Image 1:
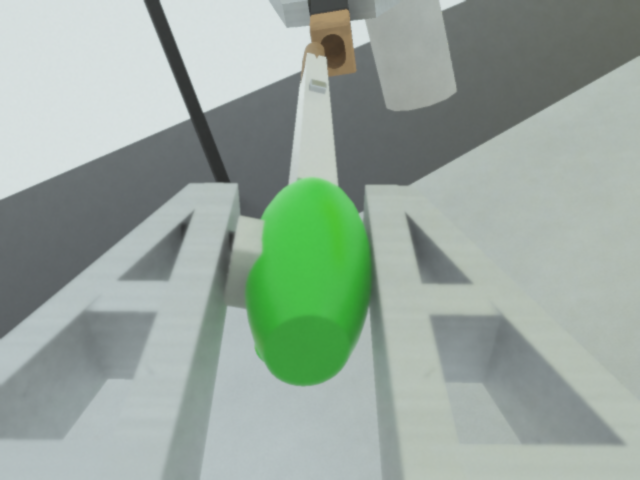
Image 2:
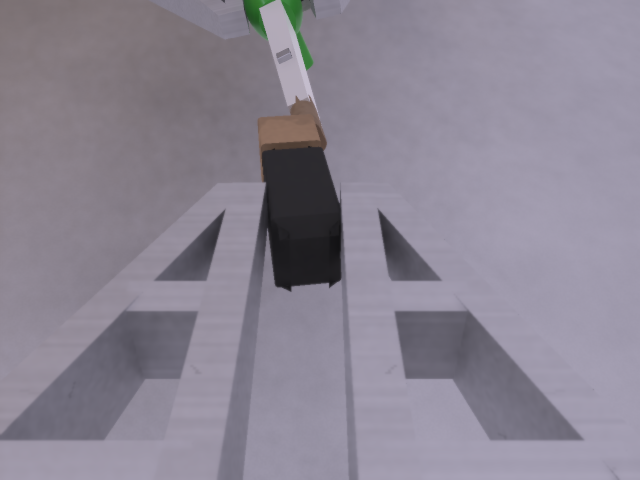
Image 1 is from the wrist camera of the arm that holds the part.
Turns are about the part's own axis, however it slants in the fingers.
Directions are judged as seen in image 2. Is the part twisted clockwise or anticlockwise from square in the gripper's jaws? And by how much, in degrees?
Anticlockwise, 13 deg
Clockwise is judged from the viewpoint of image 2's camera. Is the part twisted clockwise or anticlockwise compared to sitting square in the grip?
Anticlockwise
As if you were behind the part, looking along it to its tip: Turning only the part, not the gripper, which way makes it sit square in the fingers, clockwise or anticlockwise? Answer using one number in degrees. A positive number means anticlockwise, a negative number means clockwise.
13
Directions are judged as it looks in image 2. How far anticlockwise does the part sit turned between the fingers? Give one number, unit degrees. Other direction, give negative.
13
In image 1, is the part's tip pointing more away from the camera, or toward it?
Away
